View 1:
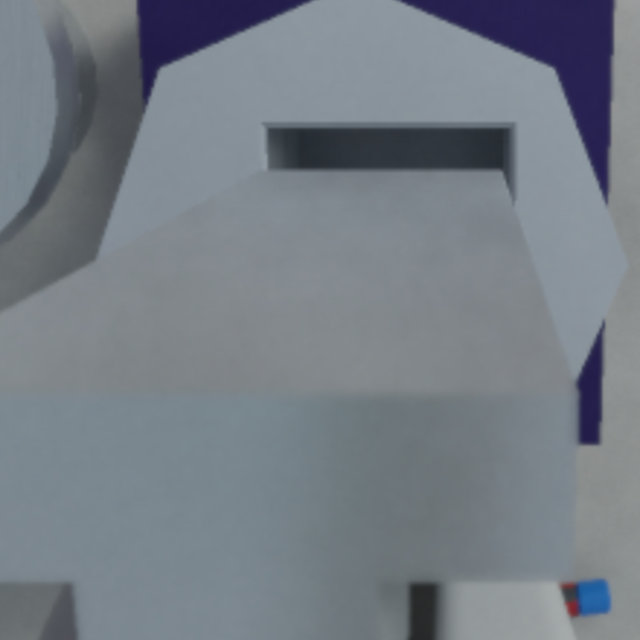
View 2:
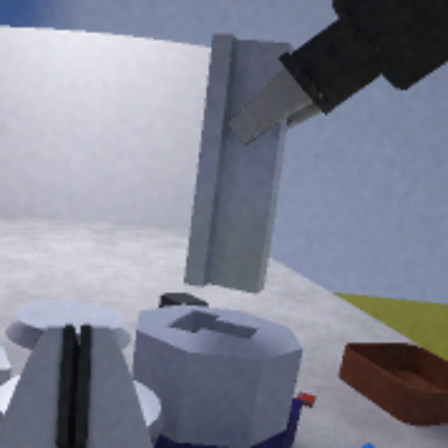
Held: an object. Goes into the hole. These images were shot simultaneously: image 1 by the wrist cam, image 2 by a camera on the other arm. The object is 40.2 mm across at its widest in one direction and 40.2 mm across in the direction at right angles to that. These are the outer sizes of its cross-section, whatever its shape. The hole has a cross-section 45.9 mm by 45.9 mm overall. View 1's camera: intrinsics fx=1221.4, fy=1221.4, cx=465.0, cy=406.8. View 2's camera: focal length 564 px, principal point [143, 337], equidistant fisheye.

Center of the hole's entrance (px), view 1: [390, 250]
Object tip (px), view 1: [383, 288]
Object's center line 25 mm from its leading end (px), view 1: [373, 318]
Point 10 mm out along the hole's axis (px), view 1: [386, 258]
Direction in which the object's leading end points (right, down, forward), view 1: [0.00, -0.27, 0.96]
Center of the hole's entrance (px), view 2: [217, 325]
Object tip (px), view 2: [227, 284]
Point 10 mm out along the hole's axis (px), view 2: [219, 309]
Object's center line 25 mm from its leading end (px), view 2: [233, 243]
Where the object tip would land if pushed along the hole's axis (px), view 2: [221, 326]
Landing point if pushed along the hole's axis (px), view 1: [392, 264]

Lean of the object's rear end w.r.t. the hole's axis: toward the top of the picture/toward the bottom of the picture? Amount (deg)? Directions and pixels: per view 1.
0 degrees

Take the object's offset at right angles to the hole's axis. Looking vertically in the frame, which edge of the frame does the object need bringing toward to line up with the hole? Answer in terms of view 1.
The top edge

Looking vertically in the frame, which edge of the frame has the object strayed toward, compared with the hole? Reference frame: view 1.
The bottom edge

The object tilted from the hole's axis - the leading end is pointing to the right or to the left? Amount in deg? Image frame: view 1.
0 degrees

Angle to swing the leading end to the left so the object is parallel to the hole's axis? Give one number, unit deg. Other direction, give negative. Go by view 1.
0

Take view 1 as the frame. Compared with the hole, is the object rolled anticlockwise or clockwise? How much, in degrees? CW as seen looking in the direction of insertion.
0 degrees
